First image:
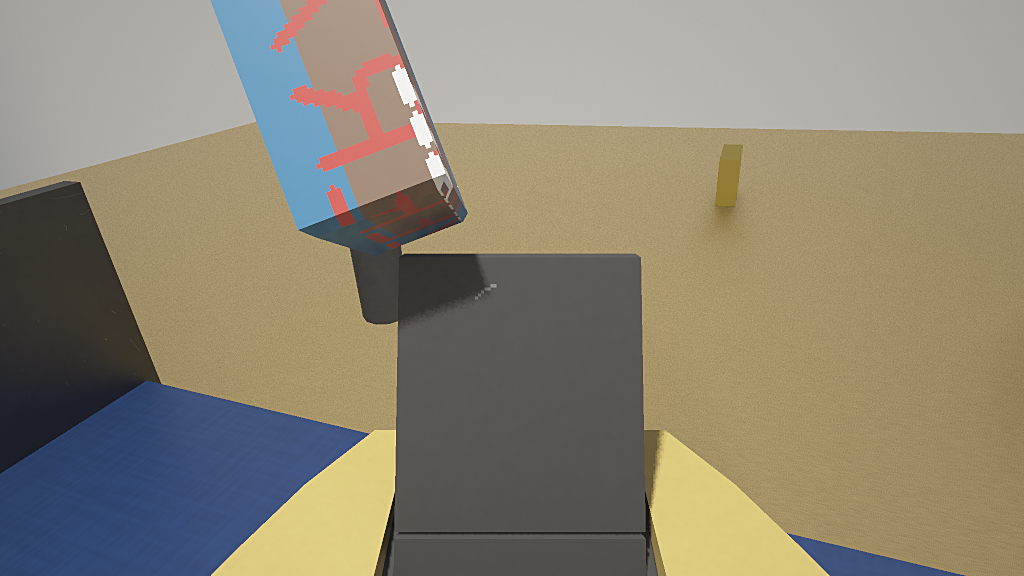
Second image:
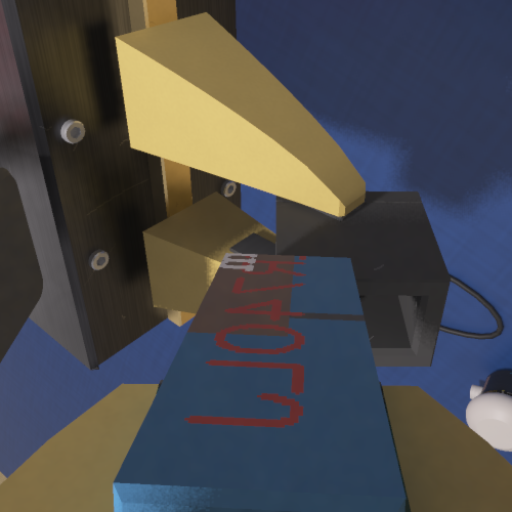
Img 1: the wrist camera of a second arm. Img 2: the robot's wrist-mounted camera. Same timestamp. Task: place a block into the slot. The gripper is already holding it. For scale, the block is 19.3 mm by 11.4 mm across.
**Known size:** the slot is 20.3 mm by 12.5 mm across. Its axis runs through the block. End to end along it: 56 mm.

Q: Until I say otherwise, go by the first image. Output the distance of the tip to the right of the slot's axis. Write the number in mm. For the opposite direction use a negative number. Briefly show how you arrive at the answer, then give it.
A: Tip at (402, 228), slot at (520, 270)
Gap along the axis ≈ 2.4 mm
Pushed straight in, it lands at (401, 255)
Its miss has a component of 117.0 px to the left
Scale that way ≈ 10.1 px/mm
Offset = 117.0 / 10.1 = 11.6 mm
Answer: -11.6
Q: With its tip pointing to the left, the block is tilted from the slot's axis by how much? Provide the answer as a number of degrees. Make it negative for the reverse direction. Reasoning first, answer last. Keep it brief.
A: Tip at (402, 228)
20 mm back along its center line: (322, 21)
If it were straight, that would be at (405, 13)
The difference has a component of 82.2 px to the left
At about 11.25 px/mm, that's 82.2 / 11.25 = 7.3 mm
Its back end leans asin(7.3 / 20) = 21° that way, so its tip points to the right
Answer: -21
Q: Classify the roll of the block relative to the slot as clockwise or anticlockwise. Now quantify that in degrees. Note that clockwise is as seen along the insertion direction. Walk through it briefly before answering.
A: Across its tip, its midline runs from (350, 248) to (453, 208)
Matched to the slot, that would run from (350, 248) to (453, 208)
So it's rolled about 0°
Answer: 0 degrees
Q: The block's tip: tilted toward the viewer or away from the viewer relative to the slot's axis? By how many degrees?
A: away, 1 degree
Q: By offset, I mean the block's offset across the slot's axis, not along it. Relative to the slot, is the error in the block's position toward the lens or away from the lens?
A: Toward the lens
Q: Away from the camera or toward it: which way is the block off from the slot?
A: toward
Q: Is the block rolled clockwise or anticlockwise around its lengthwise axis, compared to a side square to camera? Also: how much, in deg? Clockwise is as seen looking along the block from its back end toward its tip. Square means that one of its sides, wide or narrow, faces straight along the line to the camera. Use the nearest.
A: clockwise, 8 degrees
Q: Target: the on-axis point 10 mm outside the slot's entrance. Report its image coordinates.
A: (520, 181)
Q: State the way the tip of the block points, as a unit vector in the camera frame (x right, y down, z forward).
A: [0.36, 0.93, -0.02]
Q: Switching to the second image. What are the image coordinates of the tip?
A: (287, 288)
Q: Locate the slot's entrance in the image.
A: (358, 326)
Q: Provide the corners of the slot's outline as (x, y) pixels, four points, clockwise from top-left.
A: (300, 298), (422, 299), (412, 352), (298, 351)
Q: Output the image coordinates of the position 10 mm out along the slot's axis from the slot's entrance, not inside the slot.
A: (365, 371)
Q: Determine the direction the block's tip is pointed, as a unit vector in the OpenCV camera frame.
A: [0.04, -0.22, 0.97]
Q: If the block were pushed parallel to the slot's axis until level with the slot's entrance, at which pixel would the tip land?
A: (286, 278)
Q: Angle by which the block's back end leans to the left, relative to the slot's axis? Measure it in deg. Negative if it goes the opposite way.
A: 1
